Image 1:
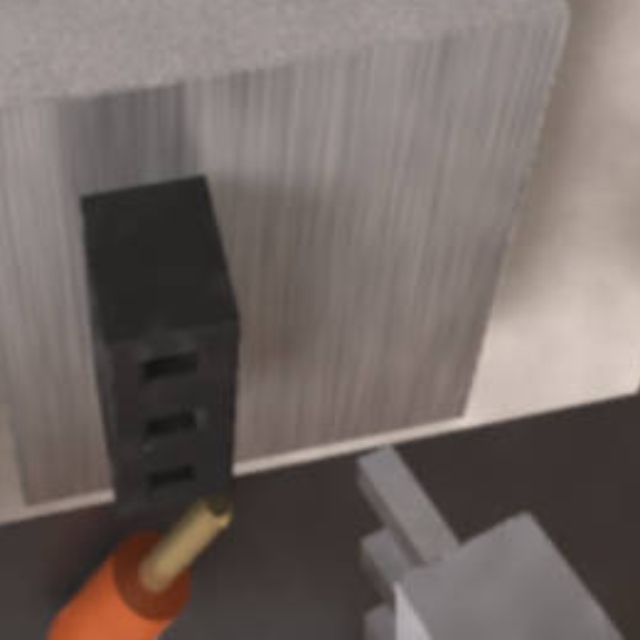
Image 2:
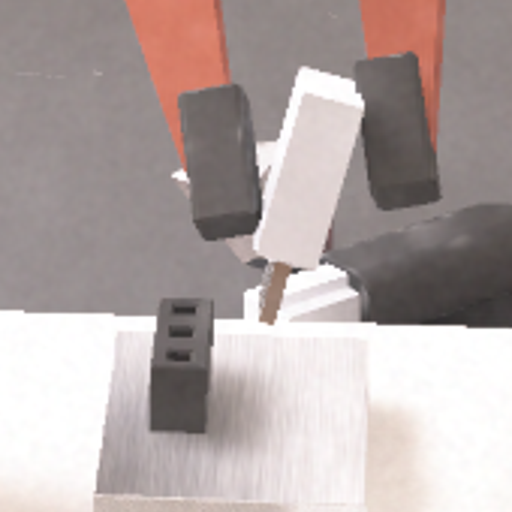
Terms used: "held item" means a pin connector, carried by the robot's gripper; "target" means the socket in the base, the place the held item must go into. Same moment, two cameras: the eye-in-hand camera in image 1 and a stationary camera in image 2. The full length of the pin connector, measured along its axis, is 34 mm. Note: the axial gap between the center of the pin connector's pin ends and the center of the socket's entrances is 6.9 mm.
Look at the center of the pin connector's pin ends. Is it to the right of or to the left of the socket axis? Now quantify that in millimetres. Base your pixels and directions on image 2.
12 mm right
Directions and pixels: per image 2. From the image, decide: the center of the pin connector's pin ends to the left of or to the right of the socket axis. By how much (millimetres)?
12 mm right
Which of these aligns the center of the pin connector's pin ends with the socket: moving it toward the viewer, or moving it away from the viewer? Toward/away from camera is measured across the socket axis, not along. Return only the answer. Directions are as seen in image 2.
away
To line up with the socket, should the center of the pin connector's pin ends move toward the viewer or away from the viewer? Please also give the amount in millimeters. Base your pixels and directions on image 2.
8 mm away
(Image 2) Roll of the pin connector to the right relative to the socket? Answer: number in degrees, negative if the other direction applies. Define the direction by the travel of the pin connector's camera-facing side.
0
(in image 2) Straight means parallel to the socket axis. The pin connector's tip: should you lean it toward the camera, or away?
away
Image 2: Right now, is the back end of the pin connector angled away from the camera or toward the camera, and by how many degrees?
Away from the camera, 14 degrees
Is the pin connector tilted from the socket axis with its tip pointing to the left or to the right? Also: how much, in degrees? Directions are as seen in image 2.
15 degrees left
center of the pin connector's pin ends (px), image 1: x=376, y=543
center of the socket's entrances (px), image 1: x=174, y=429
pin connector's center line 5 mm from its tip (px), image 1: x=418, y=608
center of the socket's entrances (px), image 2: x=182, y=331
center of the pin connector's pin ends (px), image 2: x=265, y=312
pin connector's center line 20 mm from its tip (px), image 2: x=304, y=181
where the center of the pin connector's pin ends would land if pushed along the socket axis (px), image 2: x=264, y=355
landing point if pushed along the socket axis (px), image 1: x=348, y=441
